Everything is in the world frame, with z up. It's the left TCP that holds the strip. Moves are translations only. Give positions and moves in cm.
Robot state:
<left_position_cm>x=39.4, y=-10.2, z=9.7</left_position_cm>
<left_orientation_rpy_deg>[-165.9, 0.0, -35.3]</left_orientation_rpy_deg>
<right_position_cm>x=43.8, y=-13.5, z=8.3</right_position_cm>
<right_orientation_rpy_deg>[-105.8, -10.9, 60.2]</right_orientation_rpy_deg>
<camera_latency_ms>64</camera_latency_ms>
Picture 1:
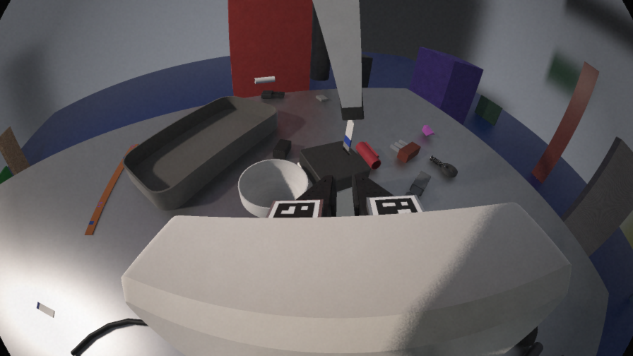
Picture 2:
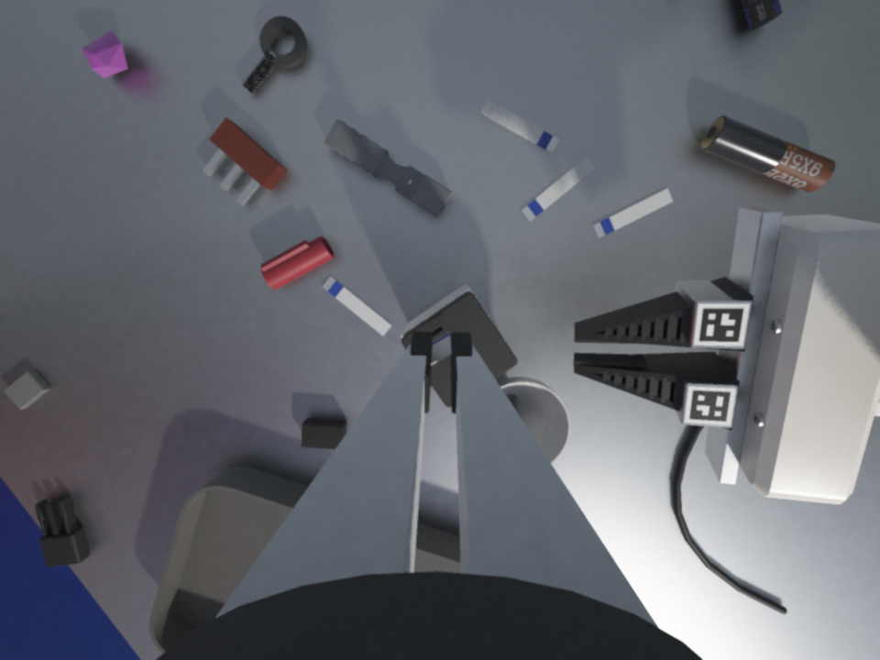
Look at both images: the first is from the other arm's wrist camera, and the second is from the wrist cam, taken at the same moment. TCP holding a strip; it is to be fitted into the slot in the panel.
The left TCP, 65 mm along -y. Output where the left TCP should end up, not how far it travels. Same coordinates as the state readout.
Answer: x=39.4, y=-16.7, z=9.7
